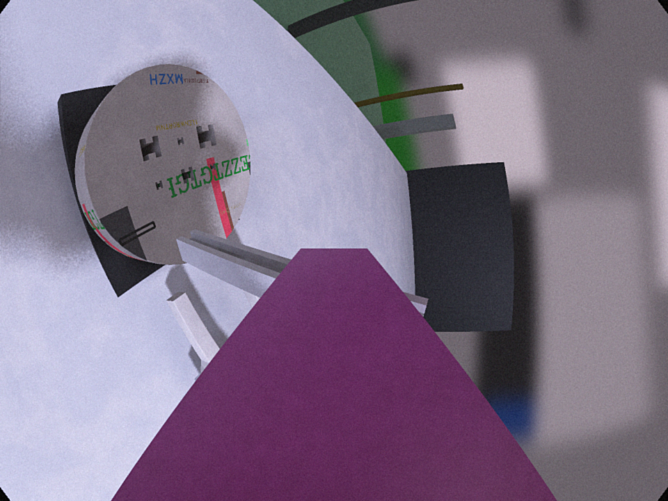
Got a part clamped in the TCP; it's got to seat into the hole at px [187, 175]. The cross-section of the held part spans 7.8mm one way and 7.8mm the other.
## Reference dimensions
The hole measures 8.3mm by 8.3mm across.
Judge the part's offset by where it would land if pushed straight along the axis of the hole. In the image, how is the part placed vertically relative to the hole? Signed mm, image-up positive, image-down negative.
-28.6 mm

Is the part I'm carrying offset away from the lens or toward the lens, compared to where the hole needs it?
It's offset toward the lens.

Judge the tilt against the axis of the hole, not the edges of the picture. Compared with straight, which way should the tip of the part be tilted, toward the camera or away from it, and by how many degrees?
Toward the camera, 4.1°

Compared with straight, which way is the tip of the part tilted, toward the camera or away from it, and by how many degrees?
Away from the camera, 4.1°

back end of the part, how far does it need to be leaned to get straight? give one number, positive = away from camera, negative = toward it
+4.1°

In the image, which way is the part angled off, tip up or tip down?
Tip up

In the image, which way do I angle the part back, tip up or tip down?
Tip down
